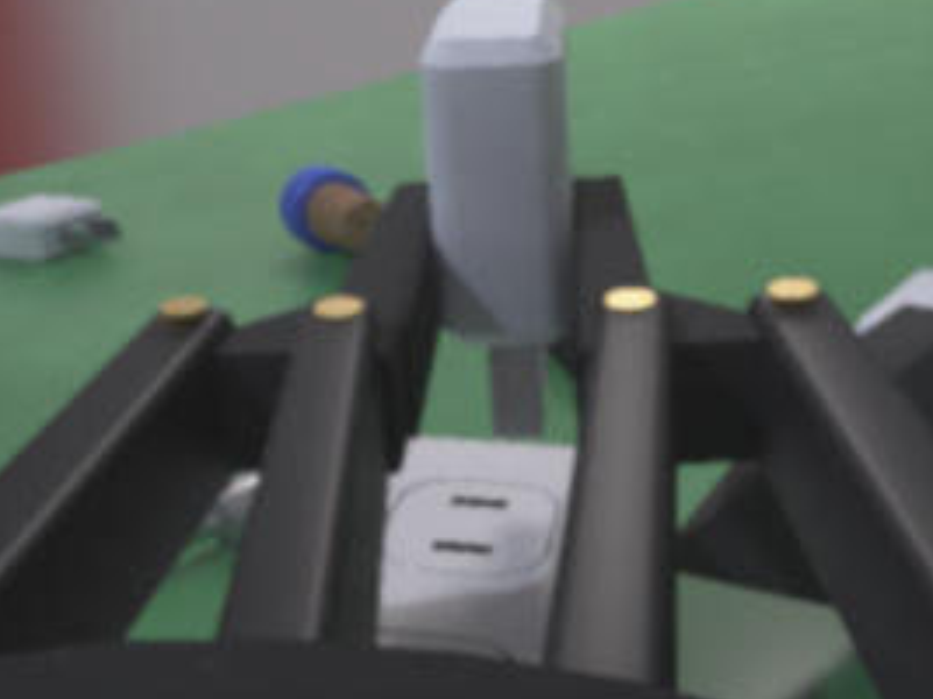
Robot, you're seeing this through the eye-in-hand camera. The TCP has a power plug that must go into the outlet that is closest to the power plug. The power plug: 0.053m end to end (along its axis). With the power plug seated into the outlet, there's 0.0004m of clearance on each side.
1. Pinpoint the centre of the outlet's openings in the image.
[470, 524]
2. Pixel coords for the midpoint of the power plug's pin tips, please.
[521, 413]
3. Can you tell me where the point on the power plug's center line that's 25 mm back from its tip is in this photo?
[509, 233]
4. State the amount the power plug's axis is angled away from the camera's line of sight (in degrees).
62
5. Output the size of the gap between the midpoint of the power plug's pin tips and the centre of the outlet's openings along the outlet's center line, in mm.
12
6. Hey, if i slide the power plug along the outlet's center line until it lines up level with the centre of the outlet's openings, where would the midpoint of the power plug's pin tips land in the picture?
[521, 496]
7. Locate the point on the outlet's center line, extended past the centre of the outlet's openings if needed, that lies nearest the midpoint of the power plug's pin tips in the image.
[470, 438]
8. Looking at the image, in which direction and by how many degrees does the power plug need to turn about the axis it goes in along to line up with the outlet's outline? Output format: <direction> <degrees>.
clockwise 6
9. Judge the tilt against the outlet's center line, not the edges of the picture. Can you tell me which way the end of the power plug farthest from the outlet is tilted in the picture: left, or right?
Left
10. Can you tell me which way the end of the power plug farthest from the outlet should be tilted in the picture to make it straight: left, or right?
Right
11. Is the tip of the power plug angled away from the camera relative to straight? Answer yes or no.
yes
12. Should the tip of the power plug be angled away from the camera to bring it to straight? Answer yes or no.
no
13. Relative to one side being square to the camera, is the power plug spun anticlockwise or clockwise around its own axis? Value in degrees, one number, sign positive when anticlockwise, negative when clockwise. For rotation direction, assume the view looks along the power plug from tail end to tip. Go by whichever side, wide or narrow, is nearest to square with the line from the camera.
-4
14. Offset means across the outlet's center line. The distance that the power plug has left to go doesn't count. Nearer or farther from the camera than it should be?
farther
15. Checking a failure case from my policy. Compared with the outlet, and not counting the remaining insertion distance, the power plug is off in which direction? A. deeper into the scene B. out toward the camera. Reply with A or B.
A
